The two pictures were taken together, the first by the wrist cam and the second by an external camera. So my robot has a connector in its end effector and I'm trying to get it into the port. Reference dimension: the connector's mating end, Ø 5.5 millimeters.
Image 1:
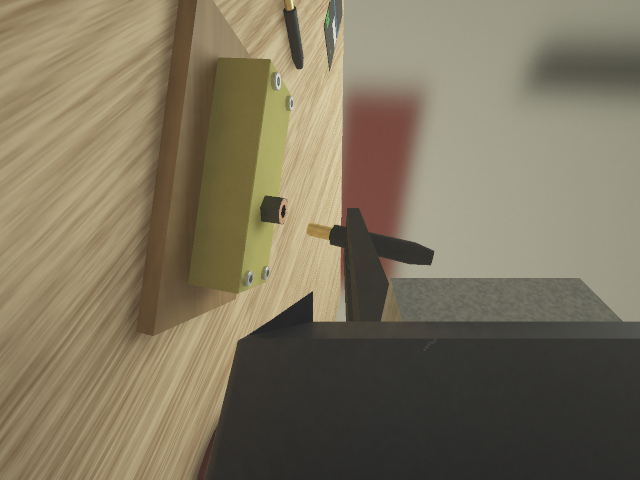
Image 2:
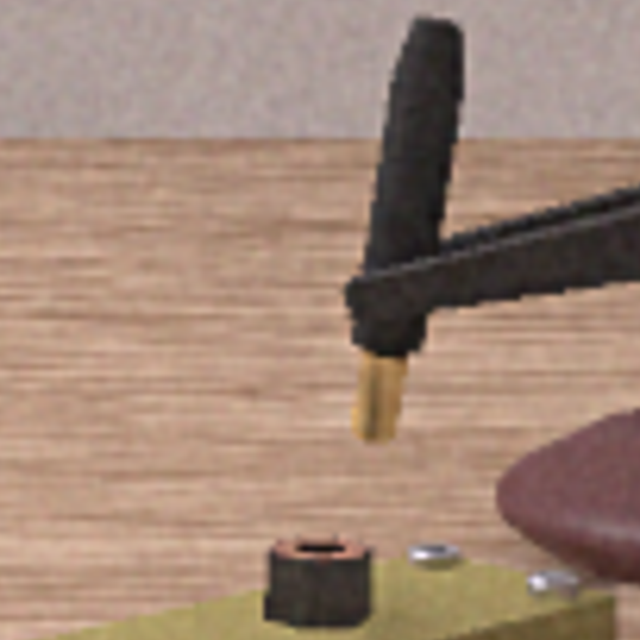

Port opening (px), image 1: (283, 211)
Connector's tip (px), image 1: (308, 228)
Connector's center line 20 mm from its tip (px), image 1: (354, 239)
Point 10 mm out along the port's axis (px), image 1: (305, 214)
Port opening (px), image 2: (319, 548)
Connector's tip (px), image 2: (372, 438)
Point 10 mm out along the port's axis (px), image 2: (320, 463)
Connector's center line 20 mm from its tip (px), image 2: (398, 271)
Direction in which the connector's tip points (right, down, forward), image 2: [-0.14, 0.98, 0.13]
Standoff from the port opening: 13 mm
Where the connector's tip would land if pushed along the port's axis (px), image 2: (370, 545)
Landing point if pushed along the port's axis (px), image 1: (279, 224)

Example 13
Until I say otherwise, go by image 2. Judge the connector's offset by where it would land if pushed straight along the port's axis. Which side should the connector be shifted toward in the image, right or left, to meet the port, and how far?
Left, 6 mm

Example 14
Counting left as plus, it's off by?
-6 mm

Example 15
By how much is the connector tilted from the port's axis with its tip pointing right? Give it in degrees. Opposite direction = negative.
-8

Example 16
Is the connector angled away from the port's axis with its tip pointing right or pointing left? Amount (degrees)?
8 degrees left

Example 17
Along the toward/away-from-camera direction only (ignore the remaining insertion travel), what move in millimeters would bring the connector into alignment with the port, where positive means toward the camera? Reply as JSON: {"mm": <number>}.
{"mm": 2}

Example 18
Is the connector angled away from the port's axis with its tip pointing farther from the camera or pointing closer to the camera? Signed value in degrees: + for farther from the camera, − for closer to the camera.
1
